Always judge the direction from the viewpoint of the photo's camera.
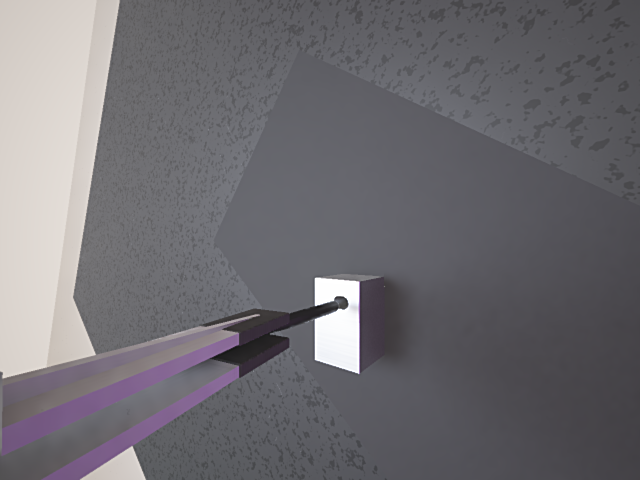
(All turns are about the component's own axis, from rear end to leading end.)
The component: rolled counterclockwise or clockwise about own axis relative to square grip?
Counterclockwise
